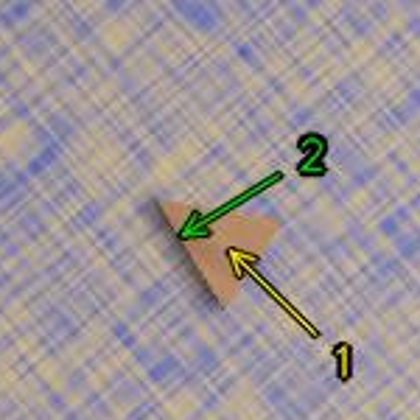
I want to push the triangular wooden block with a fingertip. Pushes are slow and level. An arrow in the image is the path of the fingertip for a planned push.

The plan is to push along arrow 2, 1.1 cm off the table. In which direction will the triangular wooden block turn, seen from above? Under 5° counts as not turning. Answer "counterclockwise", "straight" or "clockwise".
counterclockwise
